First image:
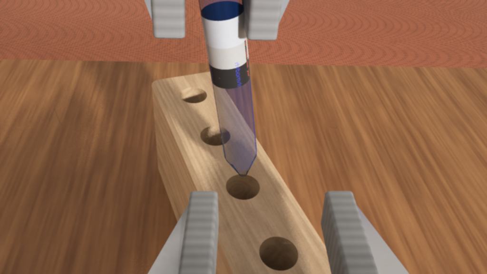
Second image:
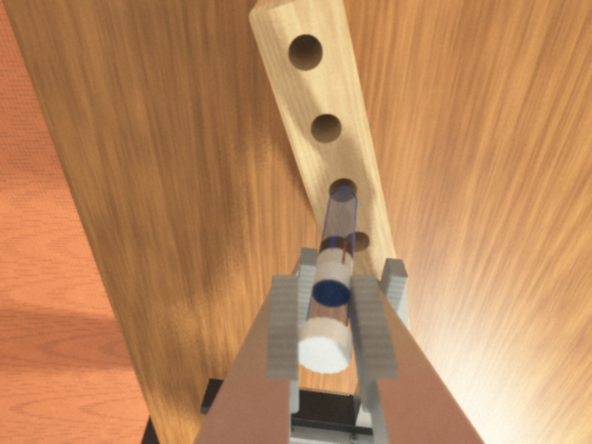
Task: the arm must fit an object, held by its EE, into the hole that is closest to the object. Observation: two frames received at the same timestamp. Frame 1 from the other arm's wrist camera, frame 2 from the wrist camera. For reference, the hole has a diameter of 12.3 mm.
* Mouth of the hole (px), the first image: (242, 186)
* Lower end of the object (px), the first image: (243, 173)
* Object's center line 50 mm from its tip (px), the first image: (227, 53)
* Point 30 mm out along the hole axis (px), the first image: (250, 122)
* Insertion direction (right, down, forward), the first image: [-0.07, 0.75, 0.65]
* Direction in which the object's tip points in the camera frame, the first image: [0.09, 0.74, 0.67]
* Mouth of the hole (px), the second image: (343, 190)
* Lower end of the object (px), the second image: (344, 188)
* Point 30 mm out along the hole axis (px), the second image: (350, 231)
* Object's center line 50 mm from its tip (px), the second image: (334, 265)
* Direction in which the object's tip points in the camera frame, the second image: [0.16, -0.56, 0.81]
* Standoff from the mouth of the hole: 0.003 m
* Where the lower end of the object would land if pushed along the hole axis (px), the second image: (343, 184)
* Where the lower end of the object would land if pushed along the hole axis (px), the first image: (242, 180)

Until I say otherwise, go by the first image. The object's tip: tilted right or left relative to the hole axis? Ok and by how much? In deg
Right, 9 degrees

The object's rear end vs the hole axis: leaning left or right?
Left

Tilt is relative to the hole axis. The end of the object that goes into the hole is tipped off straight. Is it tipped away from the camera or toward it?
away

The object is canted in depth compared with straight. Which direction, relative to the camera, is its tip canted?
Away from the camera

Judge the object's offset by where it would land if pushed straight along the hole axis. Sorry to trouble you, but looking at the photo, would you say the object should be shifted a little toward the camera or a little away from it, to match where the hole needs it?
toward

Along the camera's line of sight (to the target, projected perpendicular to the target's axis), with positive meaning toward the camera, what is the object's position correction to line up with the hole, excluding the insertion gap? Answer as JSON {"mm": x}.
{"mm": 3}

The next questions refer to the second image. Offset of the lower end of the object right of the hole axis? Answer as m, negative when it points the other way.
+0.001

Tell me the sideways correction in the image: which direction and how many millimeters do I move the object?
Left, 1 mm
